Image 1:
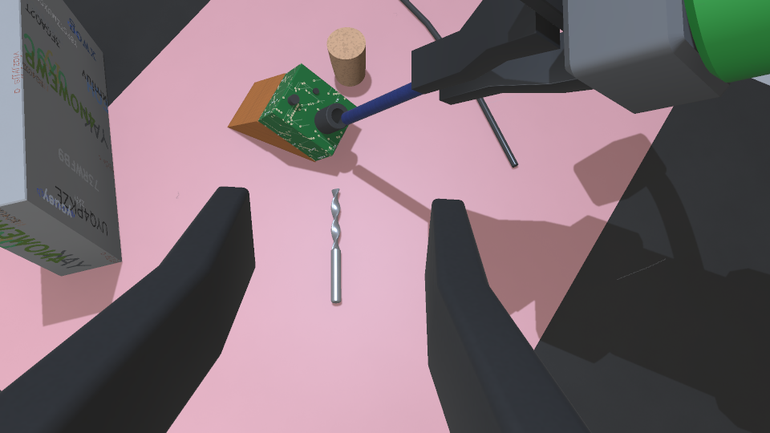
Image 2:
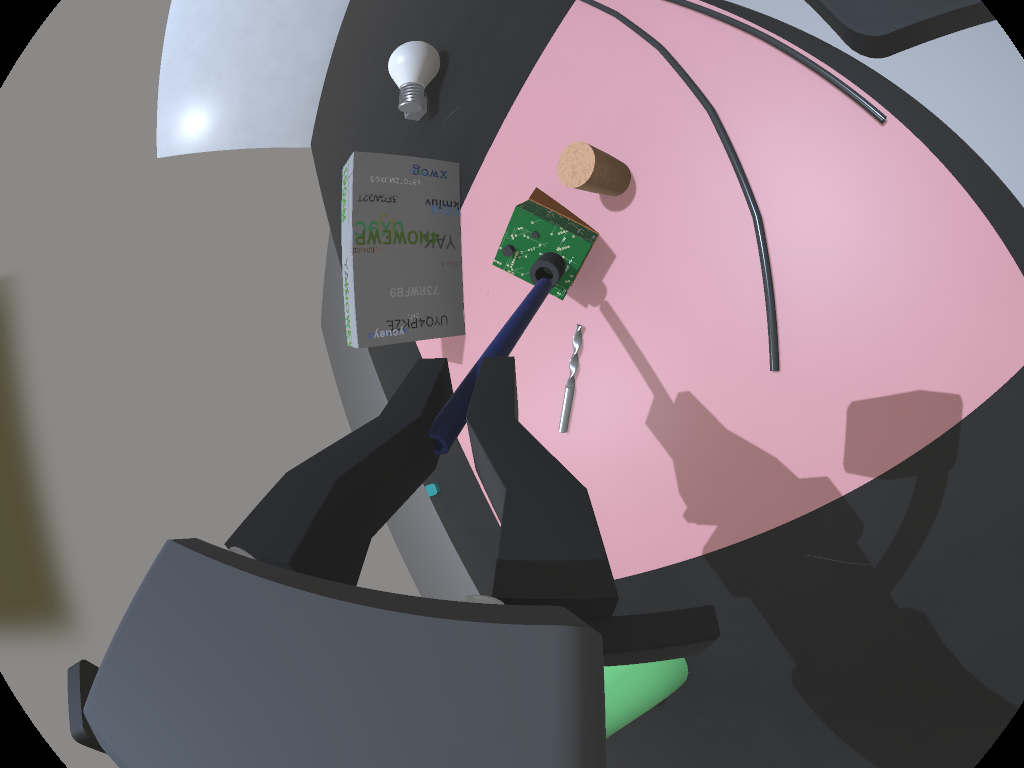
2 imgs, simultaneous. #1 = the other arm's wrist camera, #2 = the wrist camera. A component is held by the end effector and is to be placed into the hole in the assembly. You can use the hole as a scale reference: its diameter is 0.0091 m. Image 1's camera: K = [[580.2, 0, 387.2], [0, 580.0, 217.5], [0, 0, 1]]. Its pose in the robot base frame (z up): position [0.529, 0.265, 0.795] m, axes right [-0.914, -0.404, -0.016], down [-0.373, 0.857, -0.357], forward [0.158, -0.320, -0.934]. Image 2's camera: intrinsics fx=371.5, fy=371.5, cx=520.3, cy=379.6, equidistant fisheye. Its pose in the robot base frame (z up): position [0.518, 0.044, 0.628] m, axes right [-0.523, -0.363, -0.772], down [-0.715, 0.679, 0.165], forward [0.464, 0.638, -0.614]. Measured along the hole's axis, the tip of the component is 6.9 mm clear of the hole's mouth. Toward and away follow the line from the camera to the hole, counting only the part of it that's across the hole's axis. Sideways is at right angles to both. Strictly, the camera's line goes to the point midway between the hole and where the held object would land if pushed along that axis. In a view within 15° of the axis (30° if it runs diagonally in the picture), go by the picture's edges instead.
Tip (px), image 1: (346, 118)
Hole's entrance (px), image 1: (338, 116)
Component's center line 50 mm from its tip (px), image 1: (395, 97)
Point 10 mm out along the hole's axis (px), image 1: (346, 112)
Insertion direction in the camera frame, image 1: [-0.54, 0.06, 0.84]
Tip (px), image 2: (544, 285)
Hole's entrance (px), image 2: (544, 275)
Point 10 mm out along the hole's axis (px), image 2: (538, 282)
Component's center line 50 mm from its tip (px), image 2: (511, 332)
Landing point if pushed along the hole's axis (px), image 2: (548, 280)
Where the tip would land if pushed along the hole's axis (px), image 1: (341, 120)

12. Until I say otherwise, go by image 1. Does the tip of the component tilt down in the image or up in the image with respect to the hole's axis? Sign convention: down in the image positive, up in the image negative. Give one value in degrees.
0

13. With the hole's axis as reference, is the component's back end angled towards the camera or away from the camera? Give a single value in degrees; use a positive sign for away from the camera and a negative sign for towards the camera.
0

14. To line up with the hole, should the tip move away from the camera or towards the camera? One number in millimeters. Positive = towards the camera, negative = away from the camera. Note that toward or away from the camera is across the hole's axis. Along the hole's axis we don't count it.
0.5
